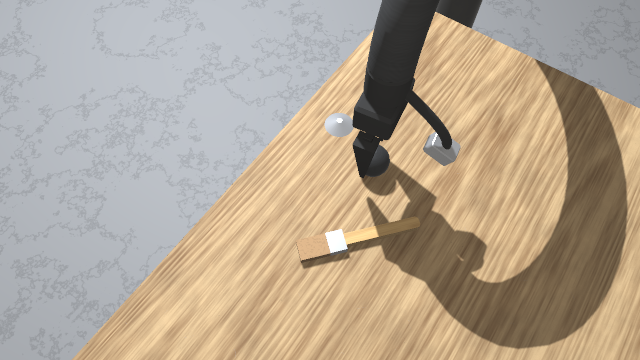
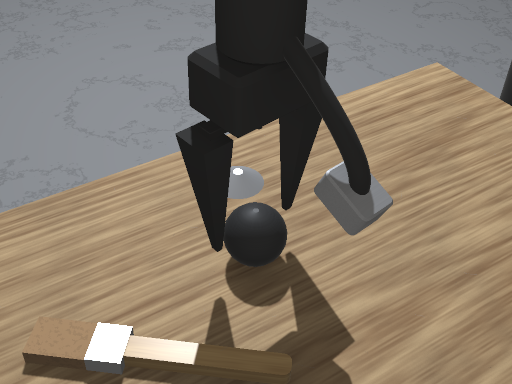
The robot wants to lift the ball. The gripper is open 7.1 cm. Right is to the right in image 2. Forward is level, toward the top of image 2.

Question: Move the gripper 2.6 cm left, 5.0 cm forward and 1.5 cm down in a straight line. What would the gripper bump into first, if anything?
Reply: Nothing
